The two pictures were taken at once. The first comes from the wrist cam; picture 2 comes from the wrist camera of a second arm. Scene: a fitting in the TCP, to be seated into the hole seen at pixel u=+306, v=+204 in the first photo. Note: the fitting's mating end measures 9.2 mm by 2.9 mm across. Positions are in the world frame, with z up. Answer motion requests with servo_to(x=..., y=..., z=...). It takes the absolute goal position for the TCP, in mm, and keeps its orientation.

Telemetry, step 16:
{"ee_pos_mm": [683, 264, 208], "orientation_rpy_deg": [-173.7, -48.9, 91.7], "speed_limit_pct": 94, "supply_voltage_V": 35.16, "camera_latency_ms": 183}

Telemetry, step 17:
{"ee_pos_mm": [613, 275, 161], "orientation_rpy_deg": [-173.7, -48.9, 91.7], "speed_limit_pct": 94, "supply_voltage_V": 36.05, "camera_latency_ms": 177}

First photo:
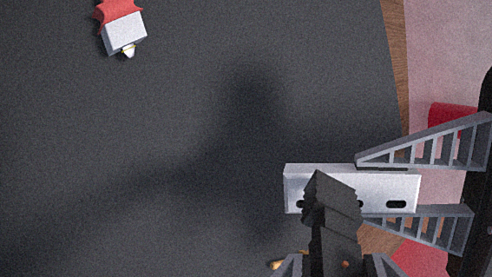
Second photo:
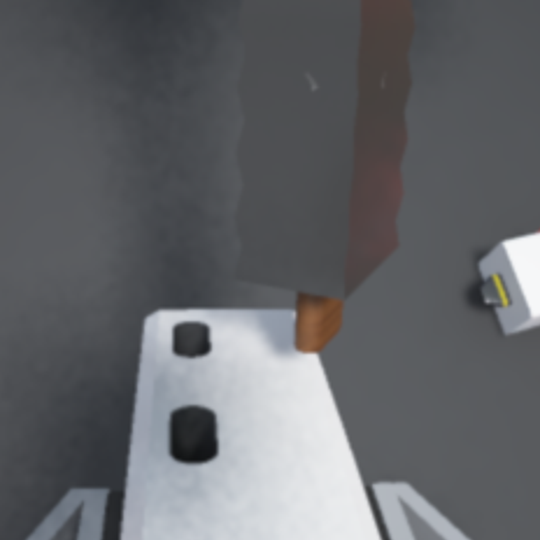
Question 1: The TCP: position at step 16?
[683, 264, 208]
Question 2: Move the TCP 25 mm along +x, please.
servo_to(x=638, y=275, z=161)
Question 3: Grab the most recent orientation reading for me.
[-173.7, -48.9, 91.7]
